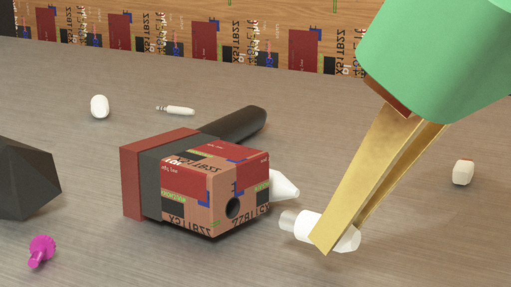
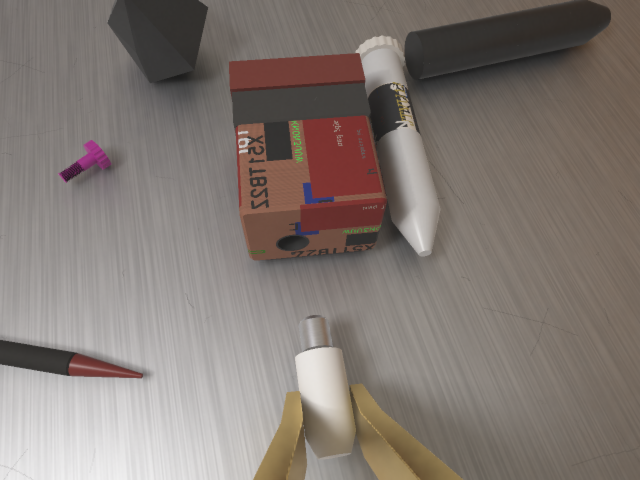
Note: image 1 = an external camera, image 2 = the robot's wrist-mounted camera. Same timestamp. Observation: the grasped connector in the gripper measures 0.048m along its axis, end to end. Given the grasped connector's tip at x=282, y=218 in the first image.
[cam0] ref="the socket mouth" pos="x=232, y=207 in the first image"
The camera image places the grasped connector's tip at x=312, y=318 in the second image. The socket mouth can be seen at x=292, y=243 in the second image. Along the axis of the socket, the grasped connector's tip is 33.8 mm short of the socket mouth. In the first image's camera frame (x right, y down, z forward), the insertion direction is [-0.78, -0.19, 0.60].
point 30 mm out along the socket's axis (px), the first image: x=272, y=220
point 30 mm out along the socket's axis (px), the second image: x=299, y=311
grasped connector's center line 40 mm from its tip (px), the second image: x=330, y=429
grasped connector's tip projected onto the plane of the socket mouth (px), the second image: x=303, y=241
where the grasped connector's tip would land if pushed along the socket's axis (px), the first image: x=237, y=204
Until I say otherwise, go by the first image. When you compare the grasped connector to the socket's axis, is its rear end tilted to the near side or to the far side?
far side
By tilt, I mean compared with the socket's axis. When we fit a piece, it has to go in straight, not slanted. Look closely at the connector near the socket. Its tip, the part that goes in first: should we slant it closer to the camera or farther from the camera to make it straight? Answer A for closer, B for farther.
B
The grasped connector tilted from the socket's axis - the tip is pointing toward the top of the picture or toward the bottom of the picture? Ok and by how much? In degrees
down, 1 degree
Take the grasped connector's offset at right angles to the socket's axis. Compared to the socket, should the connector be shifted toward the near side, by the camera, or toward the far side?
Toward the near side, 3.8 mm.
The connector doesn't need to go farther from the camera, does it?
No, it doesn't.
